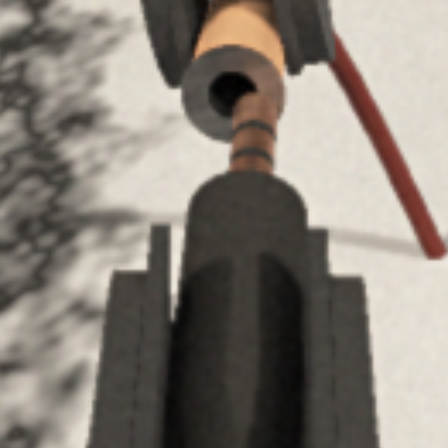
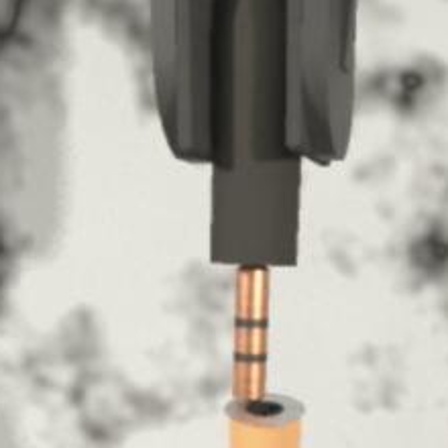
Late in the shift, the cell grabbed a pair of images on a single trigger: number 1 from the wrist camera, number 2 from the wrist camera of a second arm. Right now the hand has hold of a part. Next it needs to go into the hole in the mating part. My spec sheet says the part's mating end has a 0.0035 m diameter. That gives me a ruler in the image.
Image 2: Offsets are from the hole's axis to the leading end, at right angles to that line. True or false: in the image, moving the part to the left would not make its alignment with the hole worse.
False
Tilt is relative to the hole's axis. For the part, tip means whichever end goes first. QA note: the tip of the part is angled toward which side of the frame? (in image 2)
Left
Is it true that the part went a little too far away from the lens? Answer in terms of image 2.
Yes
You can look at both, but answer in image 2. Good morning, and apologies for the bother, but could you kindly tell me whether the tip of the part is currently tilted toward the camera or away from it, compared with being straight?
Toward
